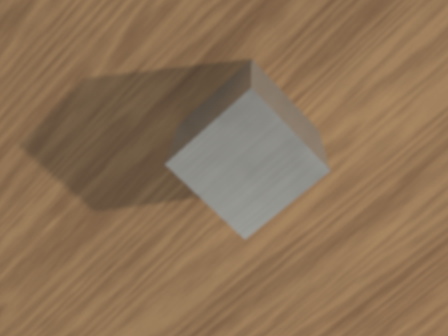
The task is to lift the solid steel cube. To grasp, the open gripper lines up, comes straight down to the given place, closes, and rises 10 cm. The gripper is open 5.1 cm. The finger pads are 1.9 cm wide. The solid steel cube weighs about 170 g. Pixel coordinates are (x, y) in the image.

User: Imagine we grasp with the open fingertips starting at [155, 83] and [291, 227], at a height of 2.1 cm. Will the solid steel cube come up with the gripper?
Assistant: Yes
